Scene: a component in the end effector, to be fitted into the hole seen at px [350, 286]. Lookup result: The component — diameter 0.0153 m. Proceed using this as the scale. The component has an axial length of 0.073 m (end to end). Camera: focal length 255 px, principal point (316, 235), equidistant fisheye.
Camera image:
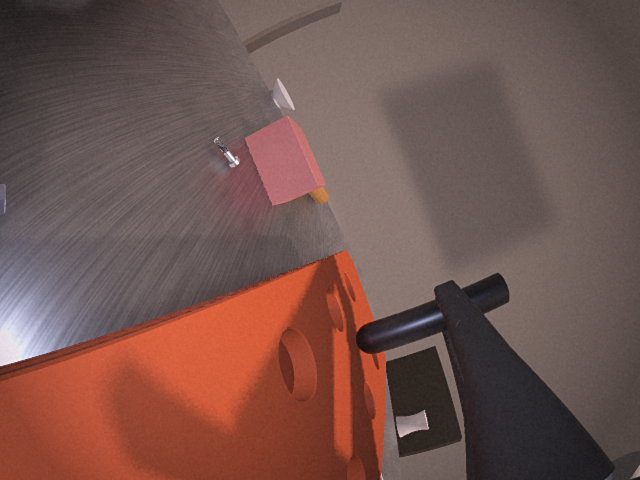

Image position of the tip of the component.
(357, 342)
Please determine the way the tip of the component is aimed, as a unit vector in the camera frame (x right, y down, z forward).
[-0.90, 0.36, 0.24]
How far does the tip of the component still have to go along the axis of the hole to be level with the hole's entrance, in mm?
0.1 mm
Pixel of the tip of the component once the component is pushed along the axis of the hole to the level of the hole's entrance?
(356, 342)
